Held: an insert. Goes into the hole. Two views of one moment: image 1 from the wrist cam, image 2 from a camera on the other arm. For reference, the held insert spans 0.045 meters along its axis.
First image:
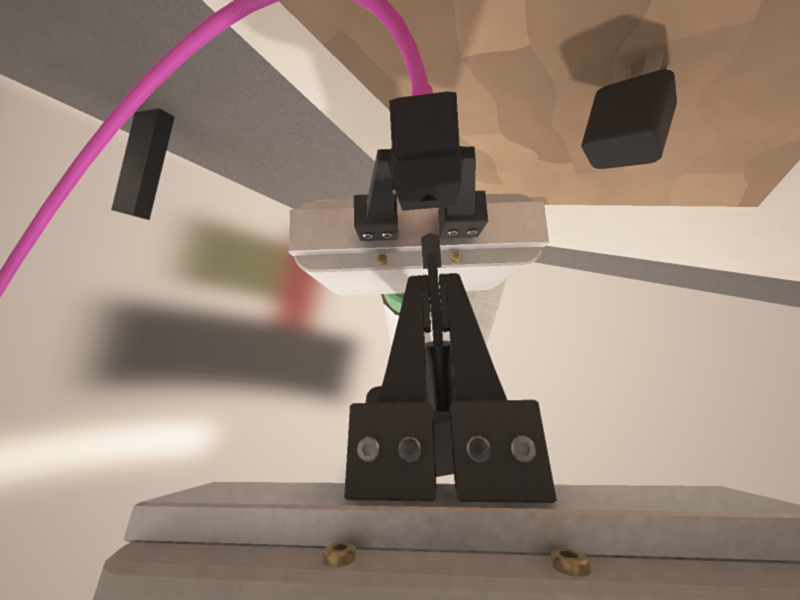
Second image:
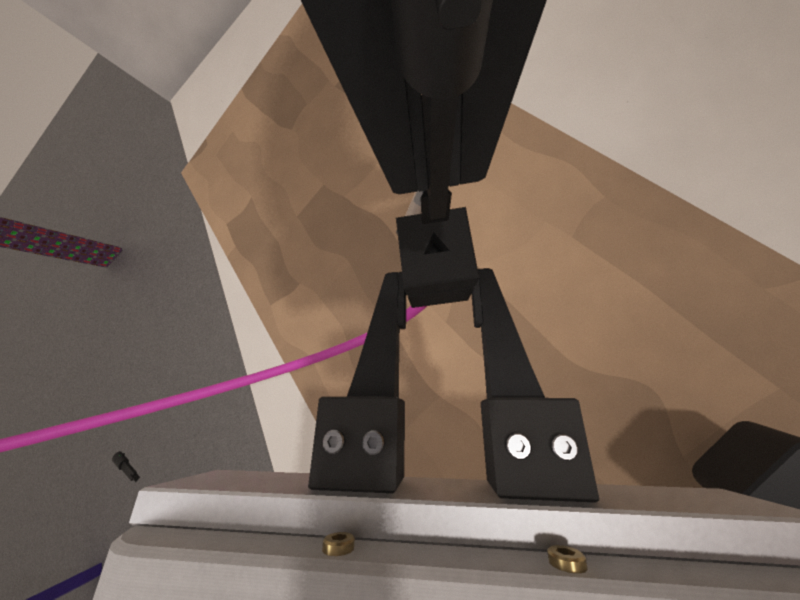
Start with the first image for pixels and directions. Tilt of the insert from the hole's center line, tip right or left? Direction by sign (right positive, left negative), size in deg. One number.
-1
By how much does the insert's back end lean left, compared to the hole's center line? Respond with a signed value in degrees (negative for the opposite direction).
-1
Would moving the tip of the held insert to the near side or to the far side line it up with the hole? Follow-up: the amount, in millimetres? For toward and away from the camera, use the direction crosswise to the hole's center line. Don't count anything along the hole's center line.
1.5 mm to the far side
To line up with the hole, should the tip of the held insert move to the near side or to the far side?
far side
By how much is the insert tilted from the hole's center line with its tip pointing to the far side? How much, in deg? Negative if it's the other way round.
+1
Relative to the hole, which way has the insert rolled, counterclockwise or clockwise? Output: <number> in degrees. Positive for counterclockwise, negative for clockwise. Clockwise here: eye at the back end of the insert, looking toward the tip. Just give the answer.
0
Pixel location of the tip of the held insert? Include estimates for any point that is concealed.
(429, 235)
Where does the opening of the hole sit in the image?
(428, 198)
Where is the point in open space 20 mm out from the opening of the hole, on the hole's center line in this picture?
(432, 271)
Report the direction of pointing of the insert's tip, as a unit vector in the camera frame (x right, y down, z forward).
[-0.07, -1.00, 0.03]
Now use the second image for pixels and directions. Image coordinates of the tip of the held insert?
(434, 215)
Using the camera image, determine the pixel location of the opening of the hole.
(435, 245)
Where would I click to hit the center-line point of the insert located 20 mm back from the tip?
(436, 129)
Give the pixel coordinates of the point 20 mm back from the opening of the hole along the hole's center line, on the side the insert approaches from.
(435, 192)
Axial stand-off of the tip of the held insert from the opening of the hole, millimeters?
10.4 mm
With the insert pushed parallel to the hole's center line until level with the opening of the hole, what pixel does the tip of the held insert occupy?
(434, 239)
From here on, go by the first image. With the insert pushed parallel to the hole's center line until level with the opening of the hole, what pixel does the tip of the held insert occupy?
(427, 196)
